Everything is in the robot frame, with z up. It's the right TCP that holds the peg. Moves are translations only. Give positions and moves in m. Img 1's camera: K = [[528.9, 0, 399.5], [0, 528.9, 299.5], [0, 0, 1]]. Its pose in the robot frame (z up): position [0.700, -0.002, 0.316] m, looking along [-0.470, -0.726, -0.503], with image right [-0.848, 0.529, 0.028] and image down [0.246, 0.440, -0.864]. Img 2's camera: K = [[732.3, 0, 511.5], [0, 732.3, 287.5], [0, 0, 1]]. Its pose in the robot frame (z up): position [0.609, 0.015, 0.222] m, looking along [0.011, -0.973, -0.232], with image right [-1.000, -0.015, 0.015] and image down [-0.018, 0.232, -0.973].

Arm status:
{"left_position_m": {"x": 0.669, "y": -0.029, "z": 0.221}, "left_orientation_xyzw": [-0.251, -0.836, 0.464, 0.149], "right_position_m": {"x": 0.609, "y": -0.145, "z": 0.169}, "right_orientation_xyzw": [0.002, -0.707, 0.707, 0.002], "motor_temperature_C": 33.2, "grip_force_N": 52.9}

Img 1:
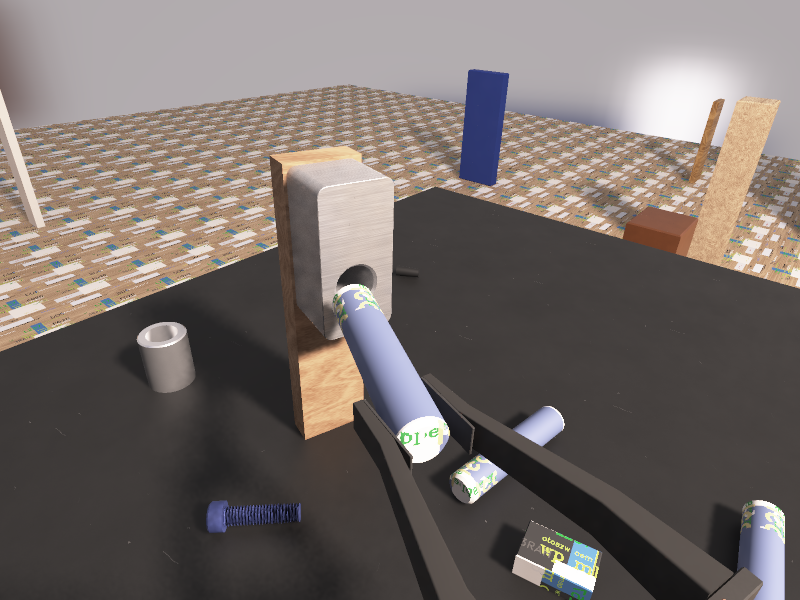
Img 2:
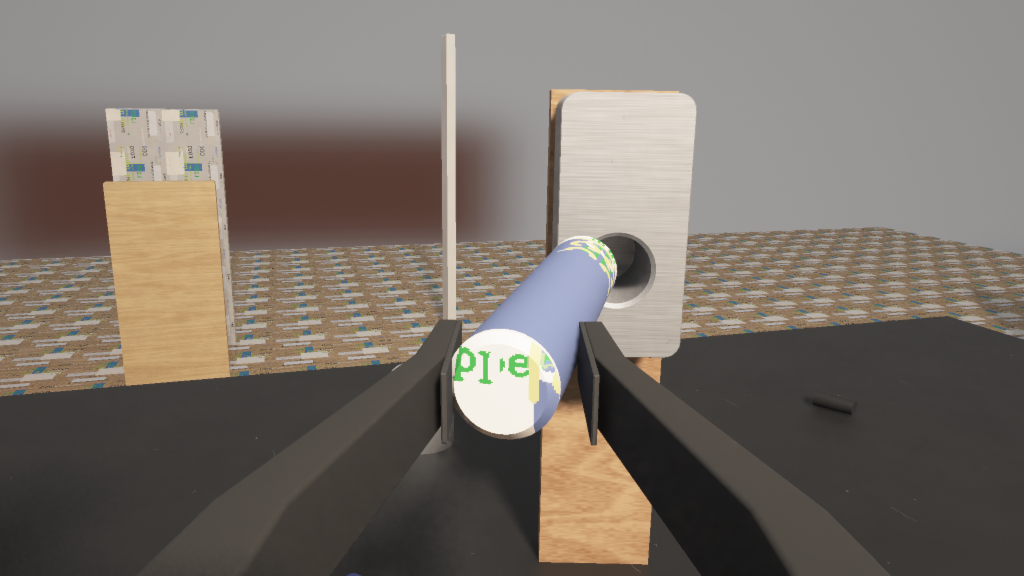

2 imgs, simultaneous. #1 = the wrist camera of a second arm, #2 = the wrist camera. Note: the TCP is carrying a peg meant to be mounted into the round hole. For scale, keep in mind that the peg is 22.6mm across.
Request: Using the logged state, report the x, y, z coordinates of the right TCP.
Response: {"x": 0.609, "y": -0.145, "z": 0.169}
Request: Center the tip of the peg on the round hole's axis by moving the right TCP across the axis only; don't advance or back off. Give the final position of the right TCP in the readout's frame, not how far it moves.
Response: {"x": 0.595, "y": -0.145, "z": 0.164}
